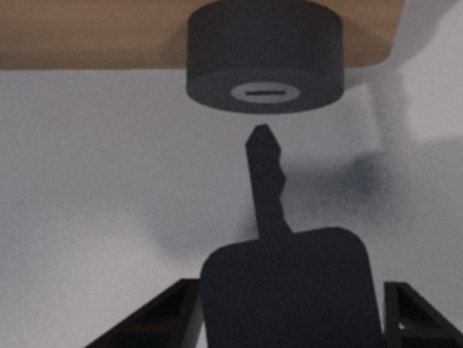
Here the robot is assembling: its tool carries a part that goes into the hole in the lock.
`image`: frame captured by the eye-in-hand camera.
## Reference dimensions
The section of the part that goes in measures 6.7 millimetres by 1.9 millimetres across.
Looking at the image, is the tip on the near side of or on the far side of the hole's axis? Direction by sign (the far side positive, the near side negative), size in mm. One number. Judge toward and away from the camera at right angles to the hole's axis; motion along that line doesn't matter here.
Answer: -8.3

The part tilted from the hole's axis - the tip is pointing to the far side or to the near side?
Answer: far side

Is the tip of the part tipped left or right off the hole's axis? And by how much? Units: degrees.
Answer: 9° left

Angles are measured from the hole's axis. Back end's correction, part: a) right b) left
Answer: b

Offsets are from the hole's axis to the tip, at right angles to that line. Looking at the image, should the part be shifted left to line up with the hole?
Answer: No

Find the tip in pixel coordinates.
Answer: [262, 126]

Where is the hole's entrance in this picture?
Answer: [265, 92]

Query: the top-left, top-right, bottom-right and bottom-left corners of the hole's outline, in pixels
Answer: [244, 90], [285, 90], [285, 94], [245, 95]

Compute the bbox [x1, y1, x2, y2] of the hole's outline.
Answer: [244, 90, 285, 95]

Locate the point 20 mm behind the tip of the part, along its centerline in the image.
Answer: [279, 239]

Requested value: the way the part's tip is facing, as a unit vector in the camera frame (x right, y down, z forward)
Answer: [-0.17, -0.95, 0.27]

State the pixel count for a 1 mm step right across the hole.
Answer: 5.4

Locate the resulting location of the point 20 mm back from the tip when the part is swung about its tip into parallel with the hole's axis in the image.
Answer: [261, 241]

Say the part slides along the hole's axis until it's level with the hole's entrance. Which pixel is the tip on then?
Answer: [262, 78]

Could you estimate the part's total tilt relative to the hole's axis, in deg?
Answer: 9
